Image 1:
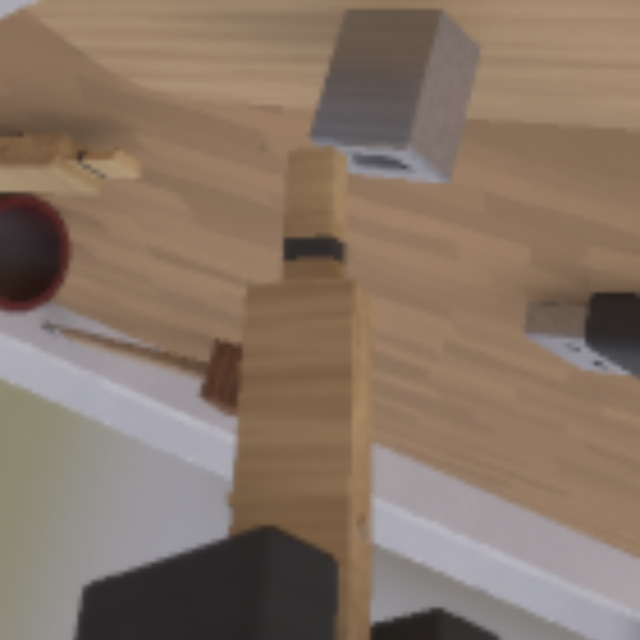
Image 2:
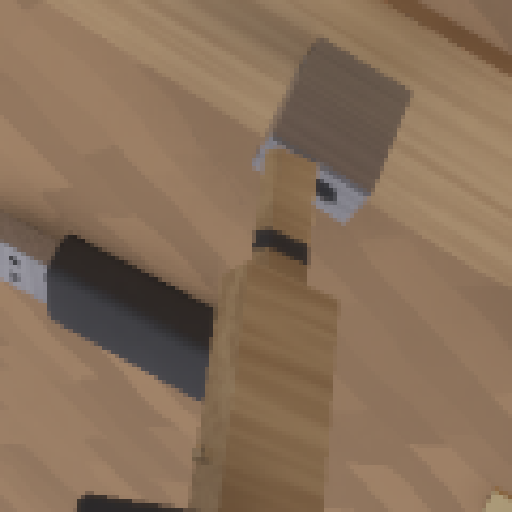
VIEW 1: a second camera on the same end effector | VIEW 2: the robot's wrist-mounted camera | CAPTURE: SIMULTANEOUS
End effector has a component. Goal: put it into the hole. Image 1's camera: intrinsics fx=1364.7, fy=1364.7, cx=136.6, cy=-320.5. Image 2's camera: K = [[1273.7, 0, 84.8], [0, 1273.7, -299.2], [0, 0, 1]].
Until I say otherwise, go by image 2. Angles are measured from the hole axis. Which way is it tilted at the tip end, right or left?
left
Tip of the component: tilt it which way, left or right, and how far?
16° to the right
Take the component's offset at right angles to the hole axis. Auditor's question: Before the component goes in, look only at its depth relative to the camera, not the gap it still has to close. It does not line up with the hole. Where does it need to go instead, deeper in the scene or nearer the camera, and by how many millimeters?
Deeper in the scene, 5 mm
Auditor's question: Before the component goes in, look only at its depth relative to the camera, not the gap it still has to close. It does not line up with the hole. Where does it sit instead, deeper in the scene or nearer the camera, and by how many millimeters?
Nearer the camera, 5 mm
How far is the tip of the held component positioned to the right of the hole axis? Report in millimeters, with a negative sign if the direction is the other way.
-2
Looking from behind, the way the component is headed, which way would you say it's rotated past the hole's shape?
Clockwise.
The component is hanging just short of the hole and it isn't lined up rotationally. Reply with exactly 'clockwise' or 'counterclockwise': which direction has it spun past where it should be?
clockwise
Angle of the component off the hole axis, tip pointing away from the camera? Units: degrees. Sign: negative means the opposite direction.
-3
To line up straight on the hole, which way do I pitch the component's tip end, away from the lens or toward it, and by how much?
Away from the lens, 3°
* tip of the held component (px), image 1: [314, 153]
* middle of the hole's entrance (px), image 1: [377, 162]
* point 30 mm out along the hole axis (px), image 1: [277, 543]
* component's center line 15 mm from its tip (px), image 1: [307, 333]
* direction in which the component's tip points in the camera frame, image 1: [0.13, -0.70, 0.71]
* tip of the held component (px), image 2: [293, 158]
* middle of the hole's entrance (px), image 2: [308, 181]
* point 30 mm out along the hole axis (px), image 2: [172, 487]
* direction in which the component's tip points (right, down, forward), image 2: [0.22, -0.68, 0.70]
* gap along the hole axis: 2 mm
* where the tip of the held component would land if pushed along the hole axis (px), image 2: [301, 143]
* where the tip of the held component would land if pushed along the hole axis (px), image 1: [320, 133]
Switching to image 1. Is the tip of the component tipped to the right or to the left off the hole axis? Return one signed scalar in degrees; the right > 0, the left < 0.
-13
